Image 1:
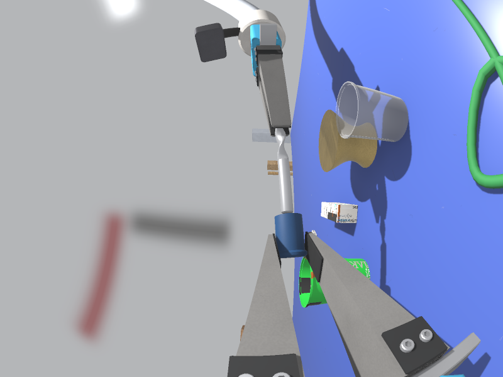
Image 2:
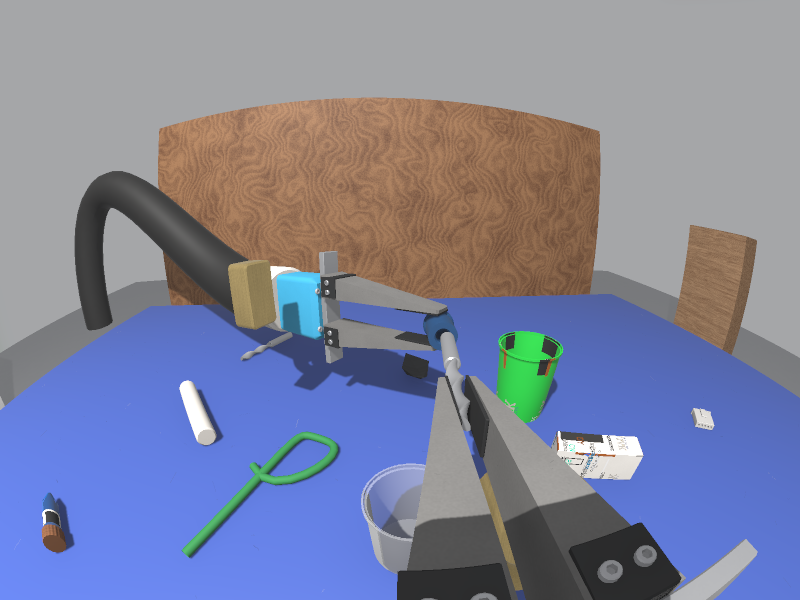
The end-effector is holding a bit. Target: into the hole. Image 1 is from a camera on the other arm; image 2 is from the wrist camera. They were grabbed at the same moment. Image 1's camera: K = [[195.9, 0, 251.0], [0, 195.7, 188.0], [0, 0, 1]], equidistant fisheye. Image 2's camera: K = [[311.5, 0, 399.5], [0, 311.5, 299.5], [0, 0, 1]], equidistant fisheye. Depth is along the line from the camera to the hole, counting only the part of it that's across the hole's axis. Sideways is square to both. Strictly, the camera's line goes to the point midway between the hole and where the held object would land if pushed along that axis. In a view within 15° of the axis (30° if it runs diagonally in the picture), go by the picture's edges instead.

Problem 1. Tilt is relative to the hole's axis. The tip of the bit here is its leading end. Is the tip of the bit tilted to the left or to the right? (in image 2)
The tip is tilted to the right.
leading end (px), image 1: (287, 213)
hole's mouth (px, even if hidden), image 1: (288, 216)
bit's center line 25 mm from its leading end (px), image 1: (284, 179)
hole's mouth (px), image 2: (443, 336)
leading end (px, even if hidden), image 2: (447, 338)
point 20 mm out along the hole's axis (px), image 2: (447, 348)
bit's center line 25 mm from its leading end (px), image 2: (450, 353)
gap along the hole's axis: 2.9 mm
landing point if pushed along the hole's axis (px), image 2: (446, 336)
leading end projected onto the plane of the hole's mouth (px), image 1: (287, 217)
